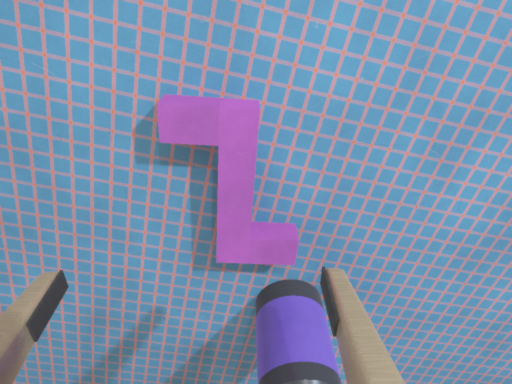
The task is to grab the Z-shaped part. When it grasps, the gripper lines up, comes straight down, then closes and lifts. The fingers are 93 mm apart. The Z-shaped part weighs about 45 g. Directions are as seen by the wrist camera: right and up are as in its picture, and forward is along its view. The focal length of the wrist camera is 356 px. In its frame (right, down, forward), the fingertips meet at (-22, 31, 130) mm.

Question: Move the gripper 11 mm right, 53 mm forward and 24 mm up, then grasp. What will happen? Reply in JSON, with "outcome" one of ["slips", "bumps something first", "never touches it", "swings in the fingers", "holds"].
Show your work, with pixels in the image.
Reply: Open fingertips: (143, 205) and (324, 203)
Their height above the table: 26 mm
Way in: clear.
Between the pads: nothing. They close 9 mm short of it.
Answer: {"outcome": "never touches it"}

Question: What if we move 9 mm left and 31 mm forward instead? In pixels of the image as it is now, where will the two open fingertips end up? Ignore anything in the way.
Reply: (83, 261) and (289, 258)

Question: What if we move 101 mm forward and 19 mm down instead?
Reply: (149, 269) and (292, 267)

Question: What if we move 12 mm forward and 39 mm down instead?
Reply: (82, 369) and (315, 364)
